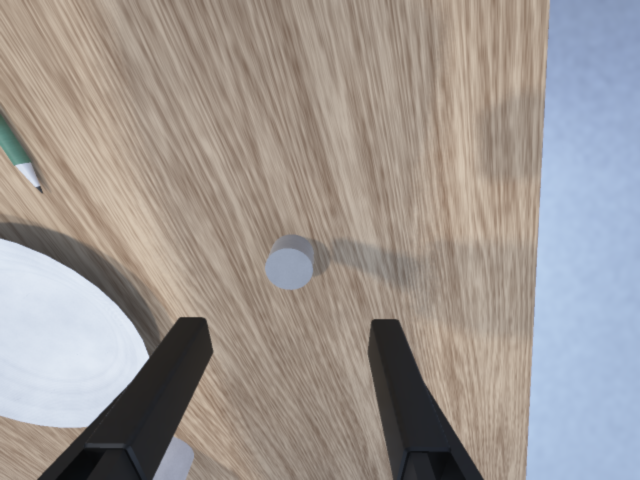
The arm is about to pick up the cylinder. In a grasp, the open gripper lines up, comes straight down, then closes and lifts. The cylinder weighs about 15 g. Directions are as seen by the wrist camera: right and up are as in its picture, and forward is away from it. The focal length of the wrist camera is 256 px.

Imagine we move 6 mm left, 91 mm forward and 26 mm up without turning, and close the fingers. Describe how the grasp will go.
It's held firmly, and lifts cleanly.

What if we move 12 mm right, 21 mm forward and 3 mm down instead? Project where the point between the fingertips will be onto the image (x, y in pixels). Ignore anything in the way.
(323, 323)

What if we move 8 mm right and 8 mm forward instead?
(312, 327)

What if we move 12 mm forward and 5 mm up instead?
(293, 312)
